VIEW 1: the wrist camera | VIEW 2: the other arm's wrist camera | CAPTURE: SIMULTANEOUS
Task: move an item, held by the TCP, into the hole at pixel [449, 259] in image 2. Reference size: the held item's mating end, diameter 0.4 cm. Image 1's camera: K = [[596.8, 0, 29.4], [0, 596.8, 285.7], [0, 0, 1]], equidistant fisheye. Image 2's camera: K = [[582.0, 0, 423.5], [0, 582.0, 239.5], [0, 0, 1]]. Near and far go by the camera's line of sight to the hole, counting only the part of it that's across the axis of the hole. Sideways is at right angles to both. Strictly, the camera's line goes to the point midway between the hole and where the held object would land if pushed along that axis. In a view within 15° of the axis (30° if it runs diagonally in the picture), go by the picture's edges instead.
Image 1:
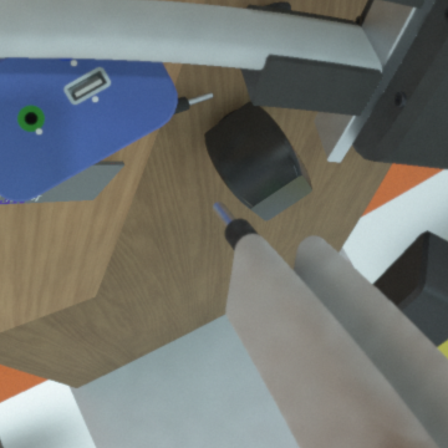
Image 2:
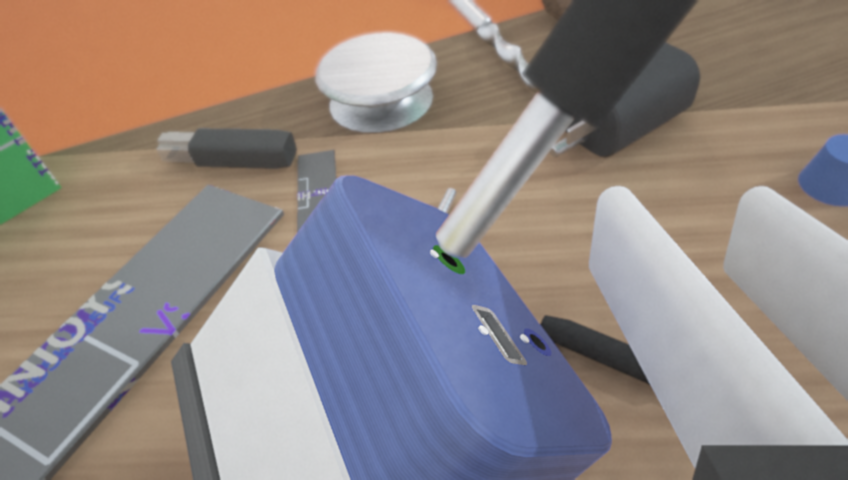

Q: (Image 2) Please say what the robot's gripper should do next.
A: Tilt the item's back end 4 degrees right and 4 degrees away from the camera, pivoting on its tip. Move the item 1.0 mm right and 61.9 mm away from the camera. Then push it straight in.
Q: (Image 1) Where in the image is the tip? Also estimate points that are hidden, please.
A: (218, 206)
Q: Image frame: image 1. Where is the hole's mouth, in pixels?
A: (31, 118)
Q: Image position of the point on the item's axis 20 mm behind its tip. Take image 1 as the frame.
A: (240, 234)
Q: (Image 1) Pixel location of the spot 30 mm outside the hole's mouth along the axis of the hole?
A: (31, 136)
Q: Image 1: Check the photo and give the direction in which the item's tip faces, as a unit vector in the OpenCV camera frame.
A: [-0.04, -0.51, 0.86]
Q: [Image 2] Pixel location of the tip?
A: (449, 248)
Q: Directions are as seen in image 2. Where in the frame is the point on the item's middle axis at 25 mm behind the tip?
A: (612, 29)
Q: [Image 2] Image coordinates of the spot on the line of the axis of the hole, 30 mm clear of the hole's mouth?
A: (542, 152)
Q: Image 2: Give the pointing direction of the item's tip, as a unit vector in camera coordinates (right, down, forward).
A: [-0.53, 0.74, 0.41]
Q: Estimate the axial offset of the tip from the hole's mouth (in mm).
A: 23.8 mm
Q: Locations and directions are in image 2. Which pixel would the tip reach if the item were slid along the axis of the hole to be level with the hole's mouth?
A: (323, 394)
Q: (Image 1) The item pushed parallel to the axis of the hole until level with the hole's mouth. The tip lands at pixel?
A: (198, 185)
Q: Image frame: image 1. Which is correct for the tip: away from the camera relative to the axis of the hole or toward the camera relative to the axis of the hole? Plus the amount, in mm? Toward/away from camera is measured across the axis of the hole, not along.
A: Away, 50.4 mm
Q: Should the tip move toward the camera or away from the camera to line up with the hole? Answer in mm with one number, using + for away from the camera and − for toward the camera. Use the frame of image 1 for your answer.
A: -50.4
